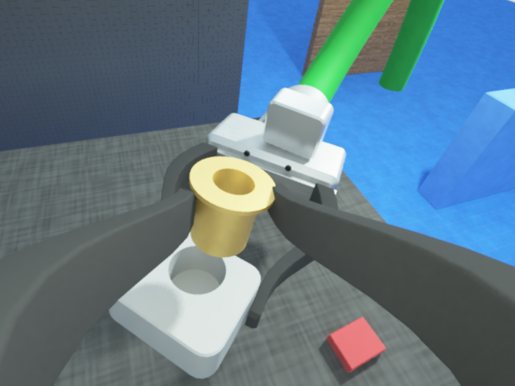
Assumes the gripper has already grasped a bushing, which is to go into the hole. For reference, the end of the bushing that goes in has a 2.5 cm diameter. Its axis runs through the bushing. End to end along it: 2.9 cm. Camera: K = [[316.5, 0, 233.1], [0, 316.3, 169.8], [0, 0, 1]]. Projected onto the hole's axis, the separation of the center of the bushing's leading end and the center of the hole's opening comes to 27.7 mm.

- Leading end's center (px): (219, 234)
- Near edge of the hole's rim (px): (193, 294)
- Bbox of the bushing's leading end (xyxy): [190, 214, 246, 257]
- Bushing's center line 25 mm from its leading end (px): (231, 189)
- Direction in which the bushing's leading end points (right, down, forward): [-0.22, 0.81, 0.55]
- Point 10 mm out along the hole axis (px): (199, 255)
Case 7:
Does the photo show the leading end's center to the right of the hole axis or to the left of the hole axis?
Right
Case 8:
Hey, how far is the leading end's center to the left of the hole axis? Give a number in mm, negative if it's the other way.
-7.3
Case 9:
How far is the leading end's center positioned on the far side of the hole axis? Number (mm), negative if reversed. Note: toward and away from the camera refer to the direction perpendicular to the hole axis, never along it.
-1.7
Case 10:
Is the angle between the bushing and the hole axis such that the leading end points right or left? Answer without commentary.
Left
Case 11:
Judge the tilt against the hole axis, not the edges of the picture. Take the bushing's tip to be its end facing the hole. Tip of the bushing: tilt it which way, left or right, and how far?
4.2° to the right
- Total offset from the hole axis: 7.5 mm
